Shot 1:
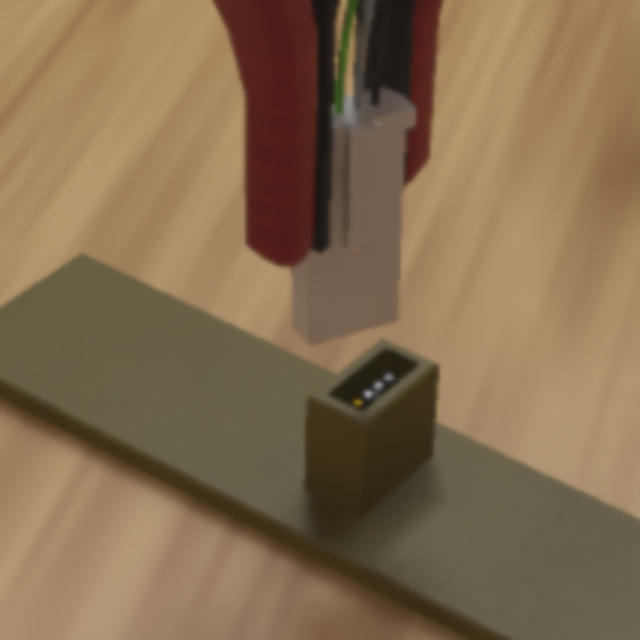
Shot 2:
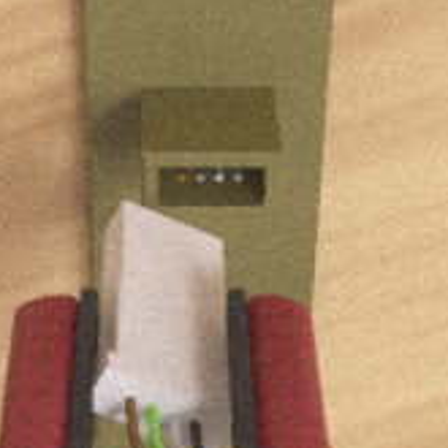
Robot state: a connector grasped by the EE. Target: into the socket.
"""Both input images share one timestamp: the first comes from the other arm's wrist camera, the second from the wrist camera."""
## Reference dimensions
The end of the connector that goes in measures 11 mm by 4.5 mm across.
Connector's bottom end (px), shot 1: [345, 324]
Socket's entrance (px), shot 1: [374, 378]
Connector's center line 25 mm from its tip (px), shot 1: [348, 113]
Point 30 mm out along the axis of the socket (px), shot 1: [386, 139]
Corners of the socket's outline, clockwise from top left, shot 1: [325, 394], [385, 346], [421, 363], [362, 412]
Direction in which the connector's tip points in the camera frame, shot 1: [-0.06, 0.69, 0.72]
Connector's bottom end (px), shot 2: [164, 235]
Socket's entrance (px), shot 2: [210, 186]
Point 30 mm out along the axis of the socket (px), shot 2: [220, 383]
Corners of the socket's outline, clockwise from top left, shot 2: [155, 166], [266, 166], [264, 205], [155, 205]
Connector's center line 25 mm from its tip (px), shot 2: [162, 409]
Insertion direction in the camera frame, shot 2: [0.00, -0.54, 0.84]
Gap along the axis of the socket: 9.6 mm
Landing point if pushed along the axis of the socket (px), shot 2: [164, 179]
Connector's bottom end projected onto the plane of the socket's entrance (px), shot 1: [342, 396]

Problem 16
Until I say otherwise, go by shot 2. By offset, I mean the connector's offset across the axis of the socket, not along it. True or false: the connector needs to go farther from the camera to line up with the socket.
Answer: True

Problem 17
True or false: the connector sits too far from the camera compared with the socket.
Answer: False

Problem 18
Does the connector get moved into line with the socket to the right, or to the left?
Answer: right

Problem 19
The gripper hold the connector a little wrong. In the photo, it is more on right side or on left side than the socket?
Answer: Left side

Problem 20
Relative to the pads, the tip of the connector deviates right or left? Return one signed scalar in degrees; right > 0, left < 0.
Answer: 0

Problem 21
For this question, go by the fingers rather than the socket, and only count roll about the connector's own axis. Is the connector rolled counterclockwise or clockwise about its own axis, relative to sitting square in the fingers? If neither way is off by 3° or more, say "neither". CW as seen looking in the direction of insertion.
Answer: Clockwise

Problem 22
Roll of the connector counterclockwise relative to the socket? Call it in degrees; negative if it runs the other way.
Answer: -26

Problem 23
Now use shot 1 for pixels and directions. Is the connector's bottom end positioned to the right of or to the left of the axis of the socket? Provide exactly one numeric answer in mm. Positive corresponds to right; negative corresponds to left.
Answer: -3.4

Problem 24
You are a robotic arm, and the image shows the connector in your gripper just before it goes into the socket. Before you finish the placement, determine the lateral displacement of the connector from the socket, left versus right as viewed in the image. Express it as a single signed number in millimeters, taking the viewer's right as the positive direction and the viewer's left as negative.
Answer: -3.4 mm
